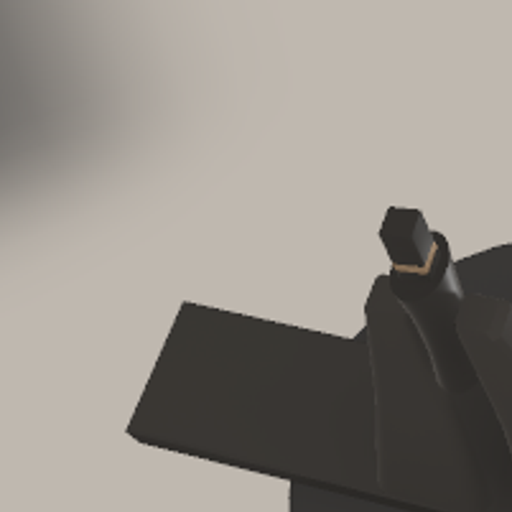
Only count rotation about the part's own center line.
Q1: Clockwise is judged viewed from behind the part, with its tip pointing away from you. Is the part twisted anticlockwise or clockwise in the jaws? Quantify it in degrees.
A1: 5 degrees clockwise
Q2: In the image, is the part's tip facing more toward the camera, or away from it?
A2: toward
